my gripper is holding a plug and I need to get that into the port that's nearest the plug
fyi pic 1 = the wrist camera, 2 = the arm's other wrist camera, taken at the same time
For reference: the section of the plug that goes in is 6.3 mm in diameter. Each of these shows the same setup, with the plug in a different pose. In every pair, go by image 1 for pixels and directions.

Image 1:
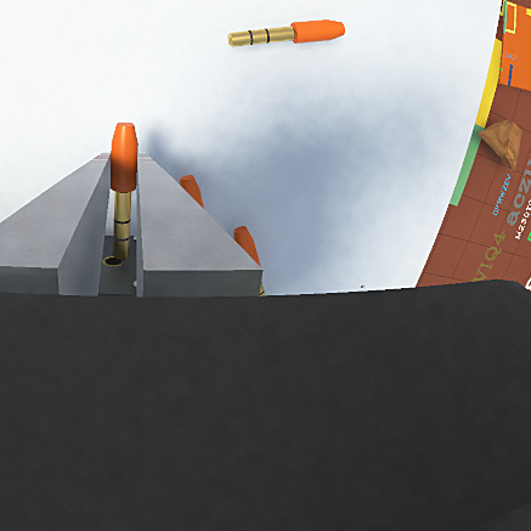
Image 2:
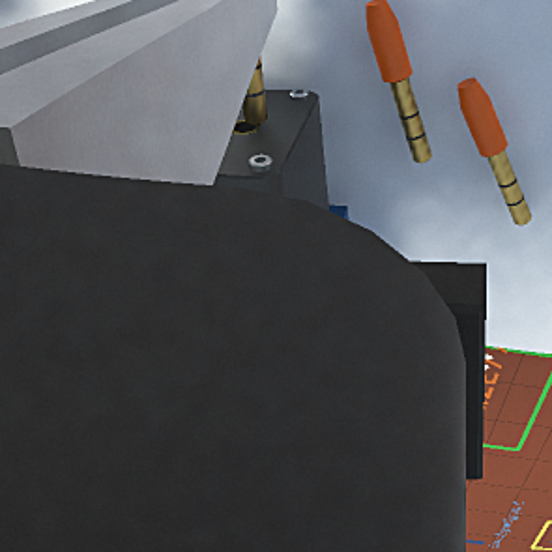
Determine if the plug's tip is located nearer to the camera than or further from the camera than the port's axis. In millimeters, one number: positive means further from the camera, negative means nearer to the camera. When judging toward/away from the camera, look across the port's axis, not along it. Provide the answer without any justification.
+2
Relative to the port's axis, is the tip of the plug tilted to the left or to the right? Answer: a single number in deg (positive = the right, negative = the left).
-1
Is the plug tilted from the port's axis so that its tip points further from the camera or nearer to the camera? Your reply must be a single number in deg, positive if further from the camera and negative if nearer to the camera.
+5
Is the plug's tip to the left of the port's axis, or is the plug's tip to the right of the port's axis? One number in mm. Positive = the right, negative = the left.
+3

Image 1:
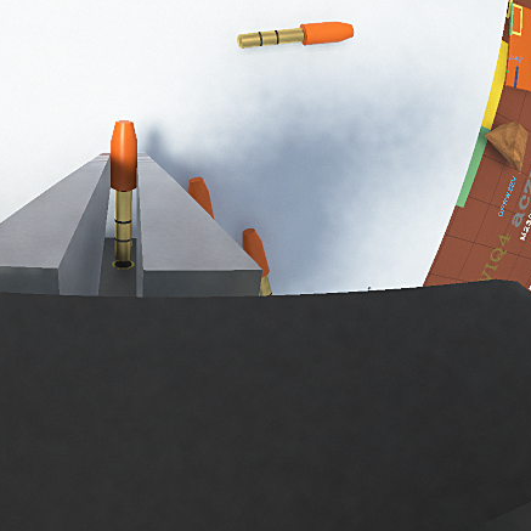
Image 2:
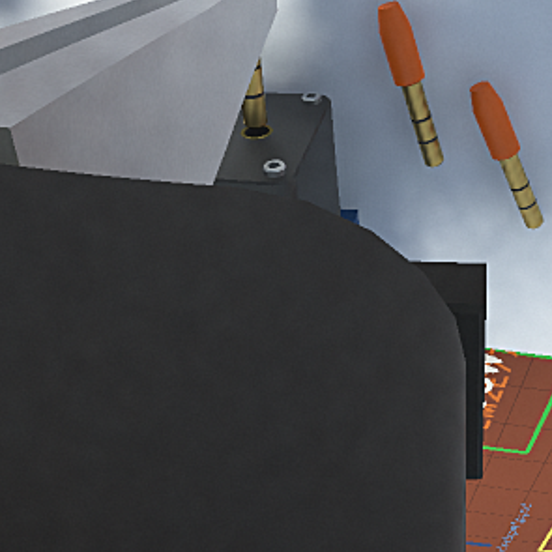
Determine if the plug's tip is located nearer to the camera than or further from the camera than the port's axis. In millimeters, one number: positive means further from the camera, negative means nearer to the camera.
0
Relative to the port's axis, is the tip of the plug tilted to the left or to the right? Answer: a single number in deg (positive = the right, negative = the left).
0
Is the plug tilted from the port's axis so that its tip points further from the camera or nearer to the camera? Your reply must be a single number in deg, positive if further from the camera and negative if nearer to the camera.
0
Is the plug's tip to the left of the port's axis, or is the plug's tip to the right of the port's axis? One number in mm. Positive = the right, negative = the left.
0

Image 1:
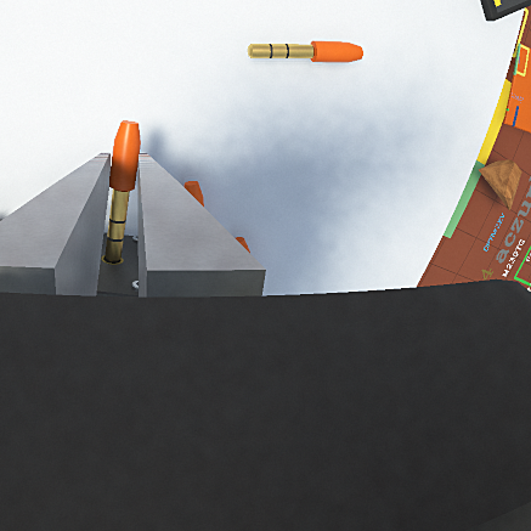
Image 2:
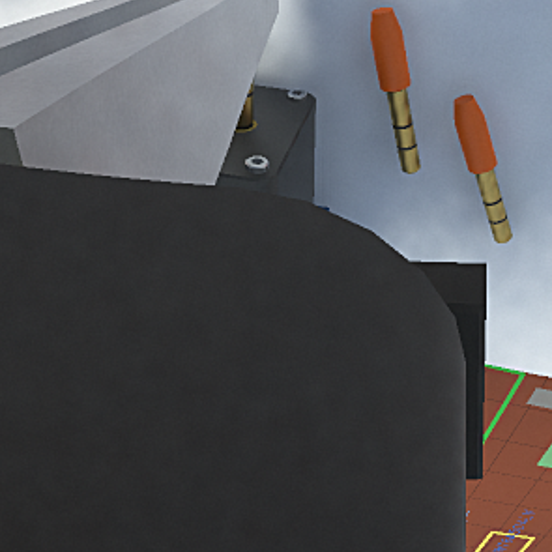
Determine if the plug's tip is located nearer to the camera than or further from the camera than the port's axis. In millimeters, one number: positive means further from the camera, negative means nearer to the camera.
0
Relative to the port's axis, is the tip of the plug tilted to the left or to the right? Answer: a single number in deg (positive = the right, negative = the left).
0
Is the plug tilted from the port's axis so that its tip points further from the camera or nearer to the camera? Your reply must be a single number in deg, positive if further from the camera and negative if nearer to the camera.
0
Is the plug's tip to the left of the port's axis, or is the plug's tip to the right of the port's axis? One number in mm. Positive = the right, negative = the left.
0

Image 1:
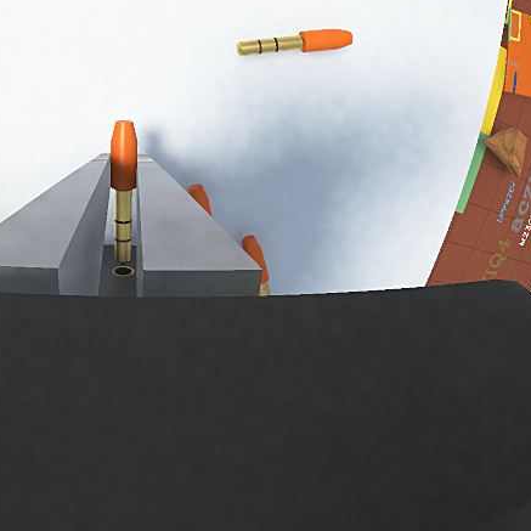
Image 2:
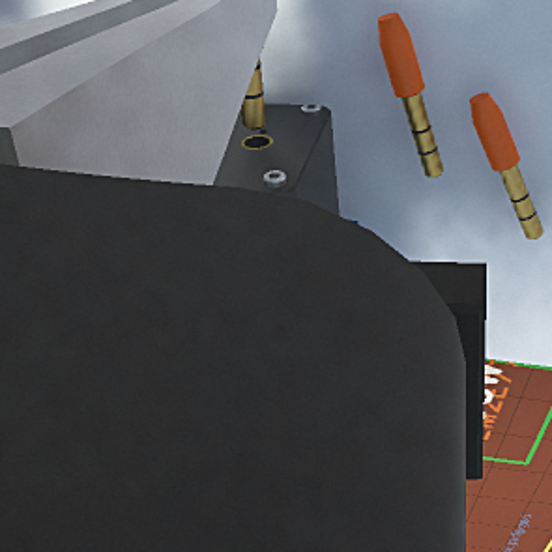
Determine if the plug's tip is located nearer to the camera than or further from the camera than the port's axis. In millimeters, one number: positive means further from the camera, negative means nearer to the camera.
0
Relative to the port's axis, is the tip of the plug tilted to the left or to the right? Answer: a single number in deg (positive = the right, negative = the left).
0
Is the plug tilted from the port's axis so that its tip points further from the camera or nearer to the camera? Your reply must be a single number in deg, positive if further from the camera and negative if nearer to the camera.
0
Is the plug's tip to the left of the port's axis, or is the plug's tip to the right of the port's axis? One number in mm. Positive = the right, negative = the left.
0

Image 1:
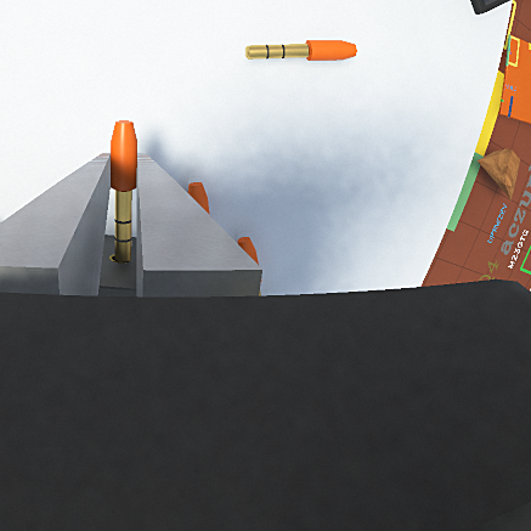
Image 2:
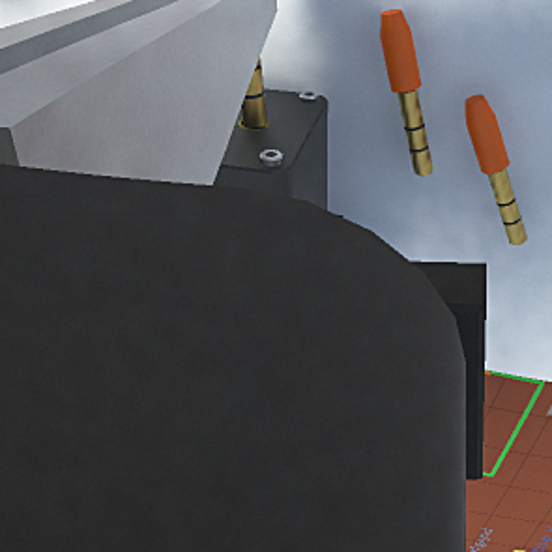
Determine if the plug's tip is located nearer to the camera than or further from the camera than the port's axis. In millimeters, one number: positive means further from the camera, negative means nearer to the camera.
-2
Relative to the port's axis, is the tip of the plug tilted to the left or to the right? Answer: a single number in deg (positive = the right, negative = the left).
+4
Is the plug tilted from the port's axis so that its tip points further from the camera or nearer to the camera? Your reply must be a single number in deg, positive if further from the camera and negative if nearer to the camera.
+3
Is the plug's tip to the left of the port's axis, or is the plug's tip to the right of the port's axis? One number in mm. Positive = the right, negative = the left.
+1
